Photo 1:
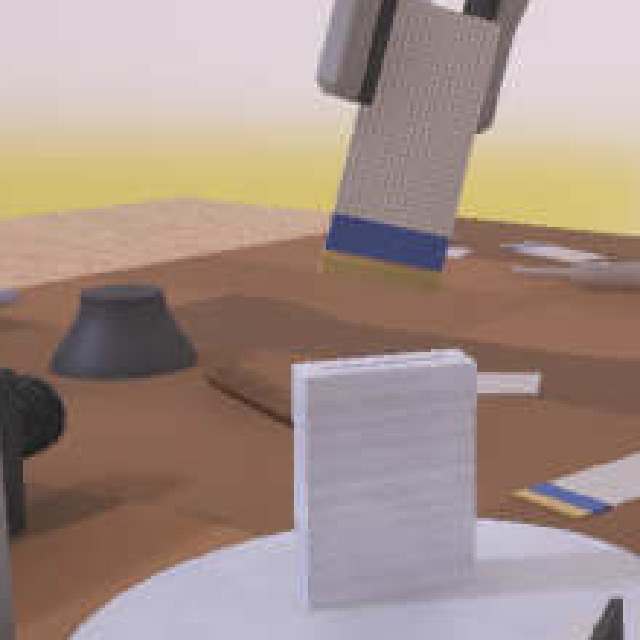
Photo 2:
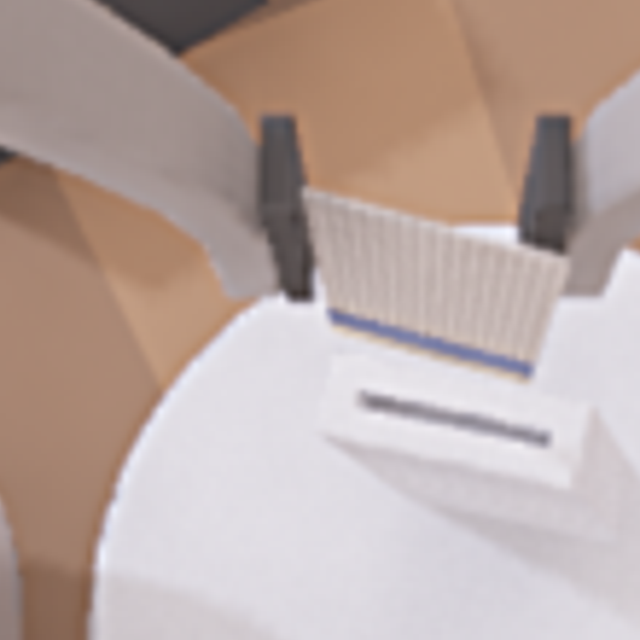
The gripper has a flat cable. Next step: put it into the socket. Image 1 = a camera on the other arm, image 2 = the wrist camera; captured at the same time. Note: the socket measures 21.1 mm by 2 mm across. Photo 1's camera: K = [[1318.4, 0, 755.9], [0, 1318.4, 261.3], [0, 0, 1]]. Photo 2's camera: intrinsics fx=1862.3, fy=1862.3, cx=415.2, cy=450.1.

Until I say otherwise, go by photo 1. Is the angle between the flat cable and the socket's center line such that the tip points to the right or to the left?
Left

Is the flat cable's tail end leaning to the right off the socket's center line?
Yes

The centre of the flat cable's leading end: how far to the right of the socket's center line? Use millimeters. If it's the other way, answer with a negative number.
-1.1

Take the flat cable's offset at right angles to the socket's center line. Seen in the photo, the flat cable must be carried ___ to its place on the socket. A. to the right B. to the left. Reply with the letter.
A

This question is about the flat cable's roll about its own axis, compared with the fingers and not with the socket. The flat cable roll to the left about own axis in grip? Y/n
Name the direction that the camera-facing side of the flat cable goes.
Yes

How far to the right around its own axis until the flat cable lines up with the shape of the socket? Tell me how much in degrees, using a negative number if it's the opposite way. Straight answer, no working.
1

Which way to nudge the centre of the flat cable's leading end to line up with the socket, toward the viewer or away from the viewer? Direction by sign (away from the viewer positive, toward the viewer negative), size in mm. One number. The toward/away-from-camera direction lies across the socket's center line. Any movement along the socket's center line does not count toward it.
-3.3

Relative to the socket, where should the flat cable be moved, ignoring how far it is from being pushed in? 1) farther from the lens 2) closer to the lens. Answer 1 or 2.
2

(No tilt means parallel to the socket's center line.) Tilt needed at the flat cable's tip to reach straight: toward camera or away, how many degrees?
Away, 4°
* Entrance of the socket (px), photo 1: (386, 361)
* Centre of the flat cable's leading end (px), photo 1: (378, 283)
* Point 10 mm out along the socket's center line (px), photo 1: (386, 301)
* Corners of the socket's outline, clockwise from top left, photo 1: (319, 366), (446, 354), (450, 356), (322, 369)
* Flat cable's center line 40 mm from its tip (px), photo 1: (436, 47)
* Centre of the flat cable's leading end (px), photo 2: (431, 355)
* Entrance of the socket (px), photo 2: (451, 418)
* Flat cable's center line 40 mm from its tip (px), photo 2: (435, 250)
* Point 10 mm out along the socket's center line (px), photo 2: (429, 396)
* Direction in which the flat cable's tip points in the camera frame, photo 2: [0.00, 0.15, 0.99]
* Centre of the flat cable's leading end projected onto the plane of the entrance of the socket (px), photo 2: (458, 385)
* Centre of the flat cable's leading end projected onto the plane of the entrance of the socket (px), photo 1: (379, 356)

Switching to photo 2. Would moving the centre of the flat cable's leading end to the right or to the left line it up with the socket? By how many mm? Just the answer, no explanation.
Left, 0.8 mm
